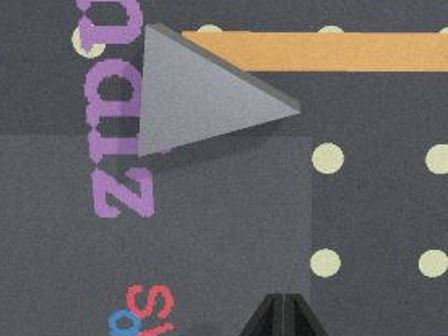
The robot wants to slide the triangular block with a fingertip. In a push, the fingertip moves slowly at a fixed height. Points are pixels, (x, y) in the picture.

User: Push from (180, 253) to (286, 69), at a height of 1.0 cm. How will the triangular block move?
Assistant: It slides, and turns counterclockwise by about 35° (seen from above).
